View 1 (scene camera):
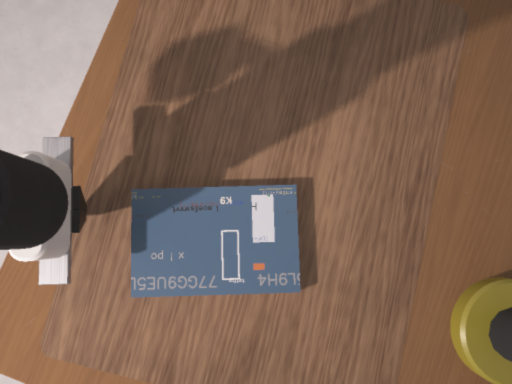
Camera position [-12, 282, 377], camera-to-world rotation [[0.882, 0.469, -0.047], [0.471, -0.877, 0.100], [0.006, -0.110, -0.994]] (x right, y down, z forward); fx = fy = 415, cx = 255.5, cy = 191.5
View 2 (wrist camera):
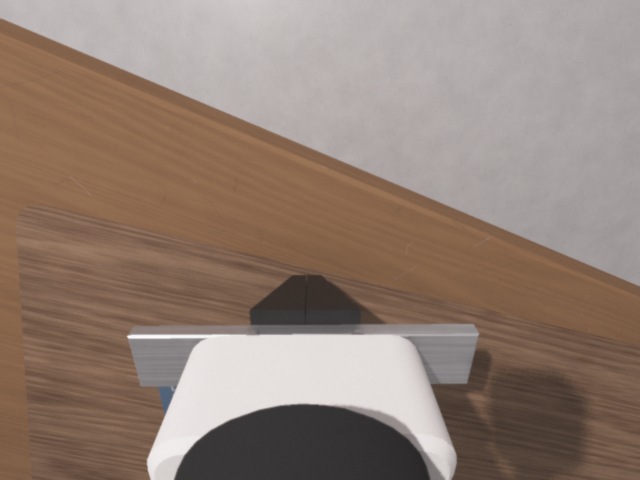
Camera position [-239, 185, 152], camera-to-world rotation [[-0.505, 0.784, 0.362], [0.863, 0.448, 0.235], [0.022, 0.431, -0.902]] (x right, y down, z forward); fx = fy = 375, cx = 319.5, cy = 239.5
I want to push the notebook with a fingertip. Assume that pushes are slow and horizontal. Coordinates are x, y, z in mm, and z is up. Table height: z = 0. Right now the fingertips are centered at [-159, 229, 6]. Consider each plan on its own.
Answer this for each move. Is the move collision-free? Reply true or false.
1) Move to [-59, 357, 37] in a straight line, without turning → true
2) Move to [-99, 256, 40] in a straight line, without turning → true
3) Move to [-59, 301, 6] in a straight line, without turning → false
